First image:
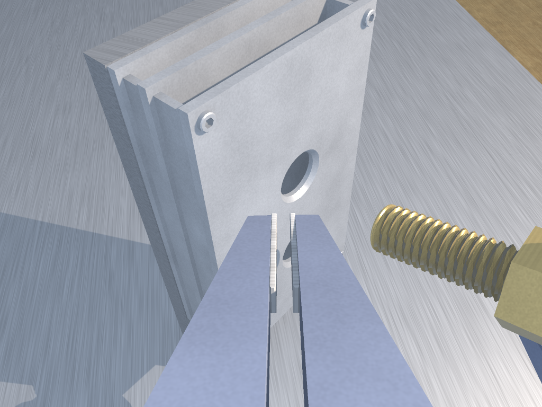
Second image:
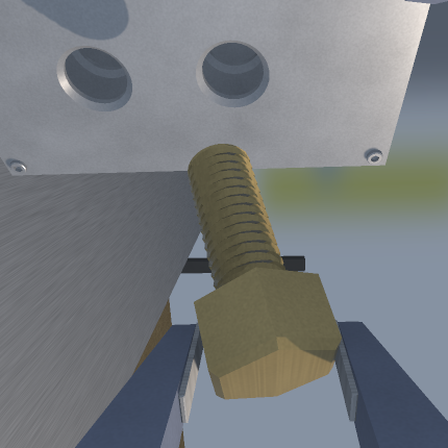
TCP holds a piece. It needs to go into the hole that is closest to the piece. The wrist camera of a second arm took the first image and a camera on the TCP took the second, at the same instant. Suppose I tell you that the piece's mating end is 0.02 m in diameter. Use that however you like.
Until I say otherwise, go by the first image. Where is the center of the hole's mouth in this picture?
(300, 176)

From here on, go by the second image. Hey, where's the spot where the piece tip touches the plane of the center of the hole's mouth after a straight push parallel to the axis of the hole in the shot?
(222, 82)

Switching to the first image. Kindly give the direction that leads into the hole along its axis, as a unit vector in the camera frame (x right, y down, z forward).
[-0.73, -0.48, 0.48]

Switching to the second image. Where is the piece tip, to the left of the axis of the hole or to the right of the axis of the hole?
Left

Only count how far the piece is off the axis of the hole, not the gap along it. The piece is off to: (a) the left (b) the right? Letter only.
a

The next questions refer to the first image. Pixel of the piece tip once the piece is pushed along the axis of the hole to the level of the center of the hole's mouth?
(303, 180)

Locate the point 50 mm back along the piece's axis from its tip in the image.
(517, 278)

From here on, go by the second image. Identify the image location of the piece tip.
(218, 167)

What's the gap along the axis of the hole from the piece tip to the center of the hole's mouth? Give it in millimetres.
40.2 mm

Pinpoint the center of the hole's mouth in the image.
(232, 76)

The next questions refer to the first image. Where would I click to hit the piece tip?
(383, 227)

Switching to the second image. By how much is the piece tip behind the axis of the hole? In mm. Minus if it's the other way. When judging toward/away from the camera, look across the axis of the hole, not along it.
+2.7

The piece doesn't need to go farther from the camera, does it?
No, it doesn't.

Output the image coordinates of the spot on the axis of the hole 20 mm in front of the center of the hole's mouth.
(231, 116)

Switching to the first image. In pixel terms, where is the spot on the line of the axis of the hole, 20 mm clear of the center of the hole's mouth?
(338, 199)

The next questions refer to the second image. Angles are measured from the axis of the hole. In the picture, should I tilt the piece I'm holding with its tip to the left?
No

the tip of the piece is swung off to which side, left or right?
left

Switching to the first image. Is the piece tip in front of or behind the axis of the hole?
Behind
